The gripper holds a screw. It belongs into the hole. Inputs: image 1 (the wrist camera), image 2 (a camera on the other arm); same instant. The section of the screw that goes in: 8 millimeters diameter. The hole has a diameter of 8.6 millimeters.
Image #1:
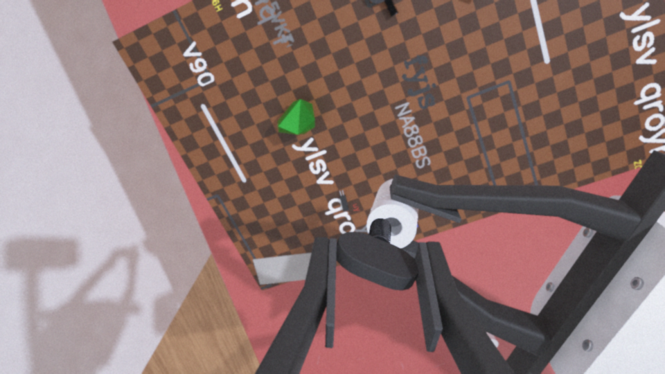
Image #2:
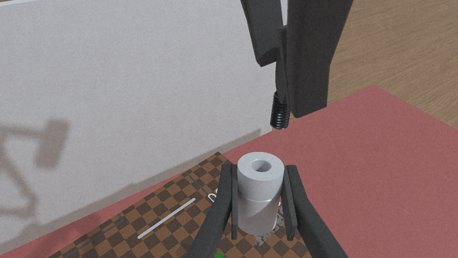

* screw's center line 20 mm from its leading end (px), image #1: [377, 253]
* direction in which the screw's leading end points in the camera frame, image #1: [0.16, -0.35, 0.92]
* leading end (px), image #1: [380, 227]
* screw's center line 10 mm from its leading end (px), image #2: [282, 104]
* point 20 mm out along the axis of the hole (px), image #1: [386, 250]
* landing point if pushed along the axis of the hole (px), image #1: [385, 208]
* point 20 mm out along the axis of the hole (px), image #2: [264, 126]
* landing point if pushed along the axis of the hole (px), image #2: [274, 158]
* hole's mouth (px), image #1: [391, 227]
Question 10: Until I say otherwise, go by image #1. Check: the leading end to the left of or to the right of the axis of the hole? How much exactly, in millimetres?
4 mm left
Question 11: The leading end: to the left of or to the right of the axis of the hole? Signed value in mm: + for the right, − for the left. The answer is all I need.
-4
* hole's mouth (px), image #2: [260, 165]
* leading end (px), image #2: [278, 124]
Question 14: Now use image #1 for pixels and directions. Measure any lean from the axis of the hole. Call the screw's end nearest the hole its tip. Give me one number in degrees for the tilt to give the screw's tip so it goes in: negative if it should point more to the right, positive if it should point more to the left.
-4°
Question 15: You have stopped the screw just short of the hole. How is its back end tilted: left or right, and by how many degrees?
Right, 4°
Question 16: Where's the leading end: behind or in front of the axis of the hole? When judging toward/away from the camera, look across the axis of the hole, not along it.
in front
